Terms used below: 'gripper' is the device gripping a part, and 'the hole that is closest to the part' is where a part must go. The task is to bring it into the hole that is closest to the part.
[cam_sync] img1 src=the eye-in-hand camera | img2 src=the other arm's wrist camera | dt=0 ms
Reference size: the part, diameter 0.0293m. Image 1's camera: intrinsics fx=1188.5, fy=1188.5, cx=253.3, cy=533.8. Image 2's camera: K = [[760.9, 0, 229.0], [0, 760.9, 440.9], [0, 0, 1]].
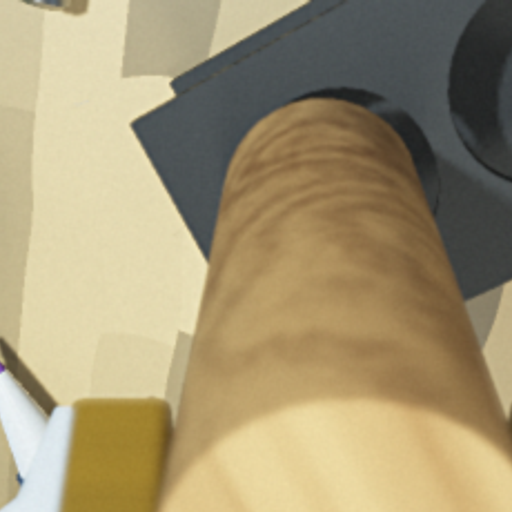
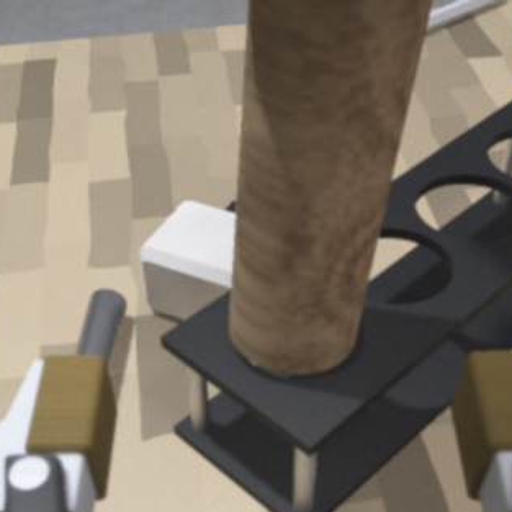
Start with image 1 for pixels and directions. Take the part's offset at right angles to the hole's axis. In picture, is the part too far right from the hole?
No
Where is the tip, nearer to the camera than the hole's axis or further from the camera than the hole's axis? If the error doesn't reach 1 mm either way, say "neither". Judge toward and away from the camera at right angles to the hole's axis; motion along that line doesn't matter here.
Further
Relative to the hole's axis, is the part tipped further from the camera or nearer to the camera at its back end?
Nearer
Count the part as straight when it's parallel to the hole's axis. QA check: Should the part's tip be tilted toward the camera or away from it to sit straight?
The tip should be tilted 2° toward the camera.
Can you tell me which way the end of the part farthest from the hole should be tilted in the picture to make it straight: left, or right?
Left
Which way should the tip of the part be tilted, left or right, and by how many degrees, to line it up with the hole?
Right, 5 degrees
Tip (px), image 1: (320, 200)
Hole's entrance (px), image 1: (339, 190)
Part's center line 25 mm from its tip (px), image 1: (324, 249)
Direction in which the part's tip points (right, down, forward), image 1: [0.03, -0.50, 0.86]
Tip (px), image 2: (292, 329)
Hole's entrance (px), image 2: (301, 332)
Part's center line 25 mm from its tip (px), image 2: (305, 237)
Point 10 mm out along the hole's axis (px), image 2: (303, 300)
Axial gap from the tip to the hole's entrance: 2.6 mm
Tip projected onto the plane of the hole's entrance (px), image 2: (291, 337)
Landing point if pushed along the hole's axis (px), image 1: (322, 195)
